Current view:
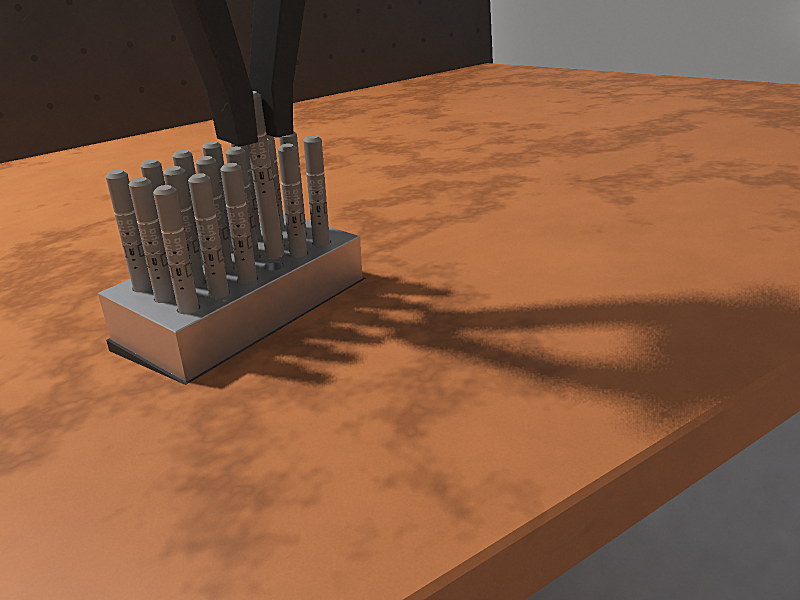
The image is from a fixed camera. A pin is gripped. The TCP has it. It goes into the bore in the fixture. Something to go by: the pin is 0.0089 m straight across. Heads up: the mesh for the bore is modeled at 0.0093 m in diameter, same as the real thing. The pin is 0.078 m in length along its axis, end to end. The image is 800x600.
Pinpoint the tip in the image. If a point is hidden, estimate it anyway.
(275, 256)
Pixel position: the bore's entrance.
(273, 265)
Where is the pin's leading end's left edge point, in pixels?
(269, 257)
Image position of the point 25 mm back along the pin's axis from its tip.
(267, 209)
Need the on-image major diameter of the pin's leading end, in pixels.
12
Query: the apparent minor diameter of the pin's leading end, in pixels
5
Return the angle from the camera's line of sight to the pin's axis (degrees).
64
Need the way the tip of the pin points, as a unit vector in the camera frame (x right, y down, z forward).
[0.05, 0.86, 0.51]
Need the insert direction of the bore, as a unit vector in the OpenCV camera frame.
[0.02, 0.87, 0.49]
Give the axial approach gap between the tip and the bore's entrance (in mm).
4.9
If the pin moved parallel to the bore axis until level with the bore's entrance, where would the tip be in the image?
(276, 266)
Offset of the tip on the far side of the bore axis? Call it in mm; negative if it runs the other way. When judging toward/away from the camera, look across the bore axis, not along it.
-0.6
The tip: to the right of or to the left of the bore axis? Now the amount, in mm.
1.3 mm right
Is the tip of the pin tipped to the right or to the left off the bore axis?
Right
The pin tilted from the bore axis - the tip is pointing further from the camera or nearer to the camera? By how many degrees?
1 degree further
